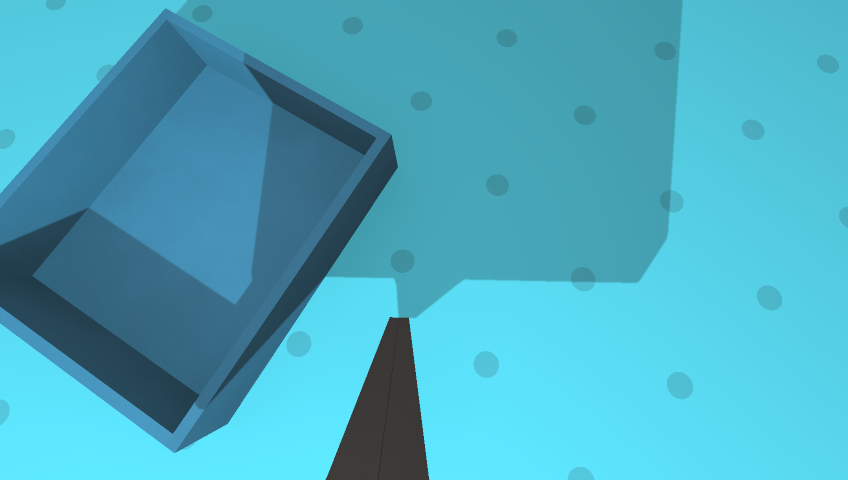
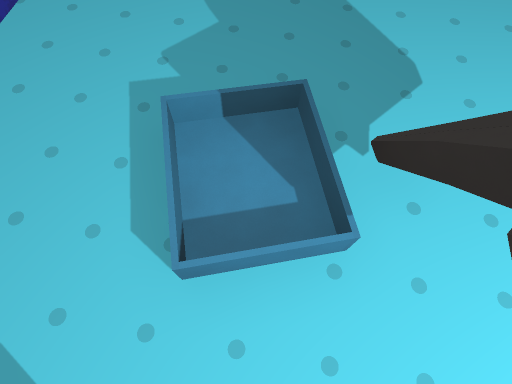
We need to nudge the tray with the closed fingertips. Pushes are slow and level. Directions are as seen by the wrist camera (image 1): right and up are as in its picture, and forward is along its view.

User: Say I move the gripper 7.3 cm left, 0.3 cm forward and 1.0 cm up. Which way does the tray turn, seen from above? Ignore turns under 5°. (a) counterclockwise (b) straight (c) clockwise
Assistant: c

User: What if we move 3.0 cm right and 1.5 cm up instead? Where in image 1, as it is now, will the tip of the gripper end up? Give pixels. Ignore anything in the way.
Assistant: (479, 292)
